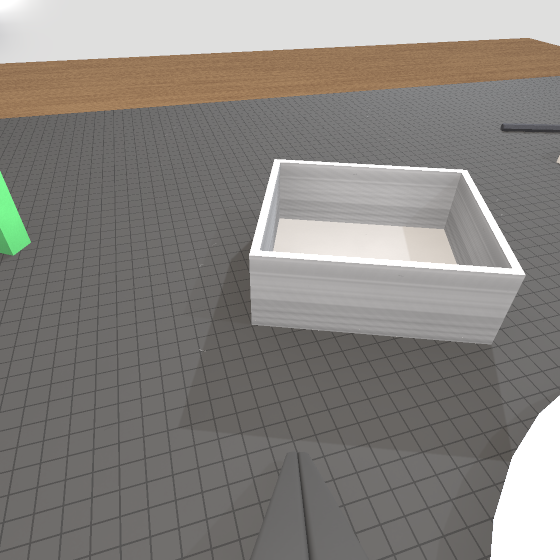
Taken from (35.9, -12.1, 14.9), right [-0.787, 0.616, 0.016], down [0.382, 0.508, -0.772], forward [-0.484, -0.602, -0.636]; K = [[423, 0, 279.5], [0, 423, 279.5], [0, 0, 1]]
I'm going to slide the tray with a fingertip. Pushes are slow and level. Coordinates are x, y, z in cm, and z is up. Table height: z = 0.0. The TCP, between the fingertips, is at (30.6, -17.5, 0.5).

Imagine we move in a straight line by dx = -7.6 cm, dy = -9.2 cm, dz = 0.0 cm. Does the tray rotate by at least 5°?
Yes.

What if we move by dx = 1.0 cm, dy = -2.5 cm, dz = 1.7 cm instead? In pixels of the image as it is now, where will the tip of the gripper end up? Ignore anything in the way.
(231, 395)
